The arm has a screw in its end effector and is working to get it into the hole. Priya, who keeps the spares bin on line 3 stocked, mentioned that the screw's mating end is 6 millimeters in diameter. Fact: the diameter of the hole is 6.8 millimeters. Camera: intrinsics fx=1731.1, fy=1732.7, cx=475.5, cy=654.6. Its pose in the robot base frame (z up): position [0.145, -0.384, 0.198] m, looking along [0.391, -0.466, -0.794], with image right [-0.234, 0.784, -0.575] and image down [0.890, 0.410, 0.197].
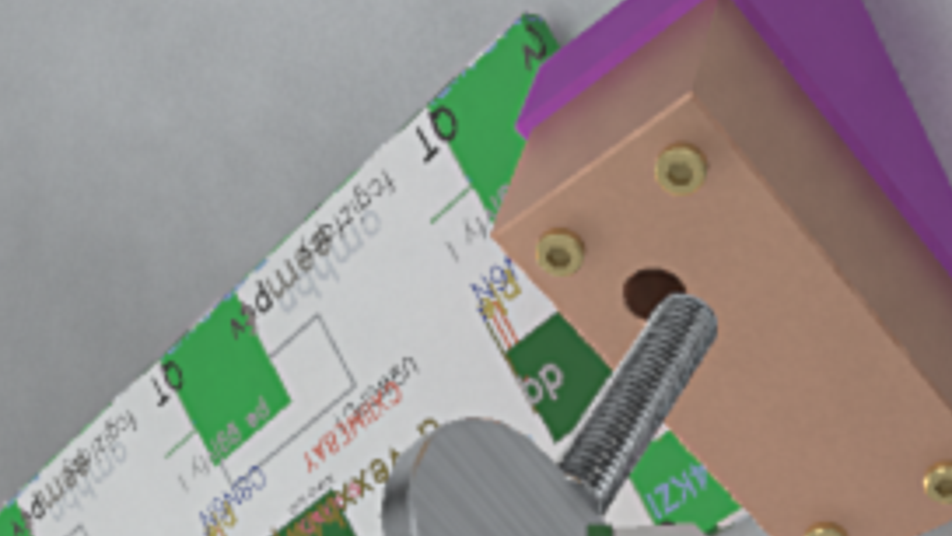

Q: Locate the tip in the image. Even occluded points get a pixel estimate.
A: (688, 320)

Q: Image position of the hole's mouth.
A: (655, 297)

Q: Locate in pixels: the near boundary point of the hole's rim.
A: (661, 270)

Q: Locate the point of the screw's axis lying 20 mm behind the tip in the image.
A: (604, 449)

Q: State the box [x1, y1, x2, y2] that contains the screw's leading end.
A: [658, 292, 719, 347]

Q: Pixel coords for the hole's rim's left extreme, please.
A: (623, 289)

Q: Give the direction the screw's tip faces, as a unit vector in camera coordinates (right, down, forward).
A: [0.43, -0.66, 0.62]

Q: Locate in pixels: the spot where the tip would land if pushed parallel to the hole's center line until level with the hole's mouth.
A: (718, 198)

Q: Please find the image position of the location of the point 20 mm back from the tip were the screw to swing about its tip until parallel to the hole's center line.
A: (656, 458)

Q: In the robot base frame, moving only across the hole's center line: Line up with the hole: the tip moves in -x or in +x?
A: +x

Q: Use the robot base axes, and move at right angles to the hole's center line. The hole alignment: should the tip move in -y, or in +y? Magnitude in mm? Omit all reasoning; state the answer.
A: 5.4 mm -y

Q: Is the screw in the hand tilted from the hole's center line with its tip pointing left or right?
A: right

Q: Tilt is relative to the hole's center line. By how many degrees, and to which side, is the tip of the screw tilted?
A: 13° to the right

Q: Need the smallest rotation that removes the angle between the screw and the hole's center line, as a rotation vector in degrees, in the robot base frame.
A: [-11, 0, 6]

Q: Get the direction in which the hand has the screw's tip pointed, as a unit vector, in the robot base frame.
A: [-0.44, -0.22, -0.87]

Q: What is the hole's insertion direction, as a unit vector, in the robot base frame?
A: [-0.41, -0.43, -0.80]

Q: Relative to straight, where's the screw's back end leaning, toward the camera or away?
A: It's leaning away from the camera.

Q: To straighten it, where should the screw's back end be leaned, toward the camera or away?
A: It should be leaned toward the camera.

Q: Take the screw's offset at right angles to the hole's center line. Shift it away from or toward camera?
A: Away

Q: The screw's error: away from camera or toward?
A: Toward the camera.

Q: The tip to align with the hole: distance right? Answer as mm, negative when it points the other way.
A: -3.7

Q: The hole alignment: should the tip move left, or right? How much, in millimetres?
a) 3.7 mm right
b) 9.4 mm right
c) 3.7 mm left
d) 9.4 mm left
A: c

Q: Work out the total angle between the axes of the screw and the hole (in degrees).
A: 13
